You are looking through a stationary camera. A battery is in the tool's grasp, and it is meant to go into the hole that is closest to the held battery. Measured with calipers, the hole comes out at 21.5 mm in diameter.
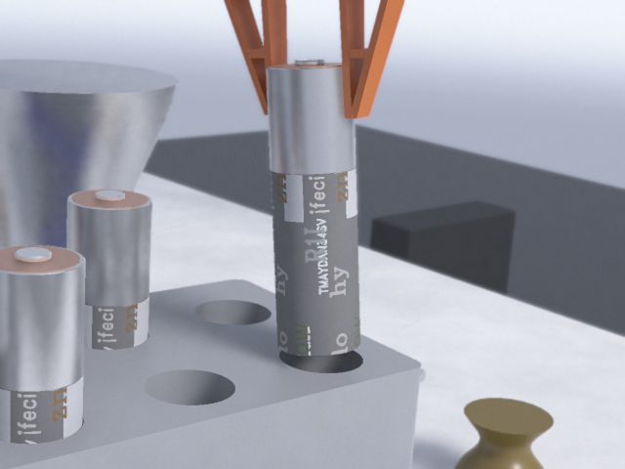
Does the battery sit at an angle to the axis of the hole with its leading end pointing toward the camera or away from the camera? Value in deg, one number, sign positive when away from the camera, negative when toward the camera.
-3
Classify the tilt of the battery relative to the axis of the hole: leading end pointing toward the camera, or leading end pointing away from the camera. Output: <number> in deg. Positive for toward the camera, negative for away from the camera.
3
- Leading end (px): [319, 344]
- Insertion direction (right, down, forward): [-0.07, 0.96, 0.26]
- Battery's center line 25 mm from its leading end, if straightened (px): [326, 249]
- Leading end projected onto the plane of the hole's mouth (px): [318, 358]
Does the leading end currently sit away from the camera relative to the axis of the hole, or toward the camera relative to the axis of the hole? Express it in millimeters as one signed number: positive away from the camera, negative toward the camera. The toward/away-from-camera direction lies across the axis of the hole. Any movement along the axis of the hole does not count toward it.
-1
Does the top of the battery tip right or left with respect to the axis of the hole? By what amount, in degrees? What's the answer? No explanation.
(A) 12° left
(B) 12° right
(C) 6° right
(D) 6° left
D
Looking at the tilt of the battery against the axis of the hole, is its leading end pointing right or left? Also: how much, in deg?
6° right
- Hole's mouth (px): [321, 357]
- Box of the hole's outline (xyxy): [279, 342, 363, 373]
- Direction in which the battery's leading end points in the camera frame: [0.03, 0.98, 0.20]
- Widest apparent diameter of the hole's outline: 84 px
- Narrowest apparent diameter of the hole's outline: 30 px
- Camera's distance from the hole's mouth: 29.9 cm
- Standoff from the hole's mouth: 4 mm
